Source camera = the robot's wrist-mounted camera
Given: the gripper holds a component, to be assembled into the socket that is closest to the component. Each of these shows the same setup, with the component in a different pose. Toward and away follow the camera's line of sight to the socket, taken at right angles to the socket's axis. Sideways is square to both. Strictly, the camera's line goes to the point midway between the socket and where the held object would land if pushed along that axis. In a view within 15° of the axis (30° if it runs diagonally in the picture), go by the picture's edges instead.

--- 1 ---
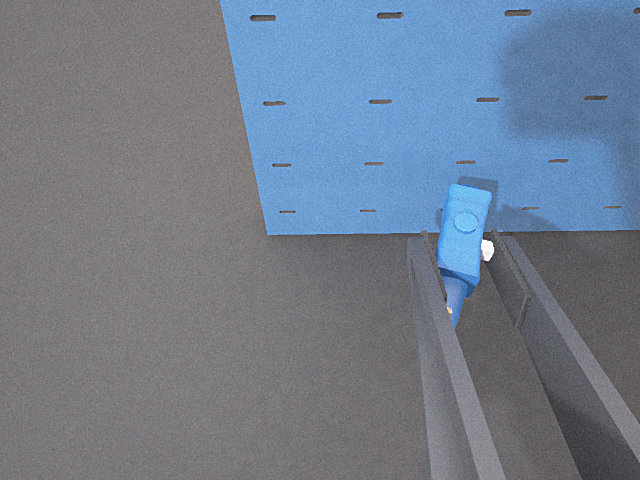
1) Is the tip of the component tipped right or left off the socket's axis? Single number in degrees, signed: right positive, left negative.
17
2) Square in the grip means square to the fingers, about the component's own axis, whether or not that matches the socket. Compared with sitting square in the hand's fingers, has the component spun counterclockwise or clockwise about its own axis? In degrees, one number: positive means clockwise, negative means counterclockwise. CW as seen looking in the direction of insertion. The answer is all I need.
0
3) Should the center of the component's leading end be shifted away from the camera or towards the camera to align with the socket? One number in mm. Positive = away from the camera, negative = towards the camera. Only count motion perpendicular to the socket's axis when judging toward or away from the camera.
-1.5
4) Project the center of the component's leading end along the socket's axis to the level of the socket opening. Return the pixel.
(464, 165)

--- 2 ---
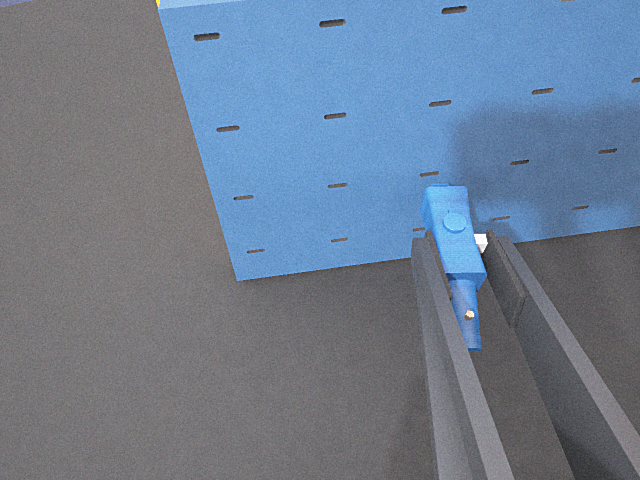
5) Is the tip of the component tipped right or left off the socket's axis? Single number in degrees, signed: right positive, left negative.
11
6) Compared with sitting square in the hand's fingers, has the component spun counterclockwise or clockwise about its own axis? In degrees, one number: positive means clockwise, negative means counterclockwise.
0
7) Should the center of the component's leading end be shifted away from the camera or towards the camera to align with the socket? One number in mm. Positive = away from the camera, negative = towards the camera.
-2.9
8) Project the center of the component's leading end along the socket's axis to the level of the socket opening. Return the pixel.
(436, 177)
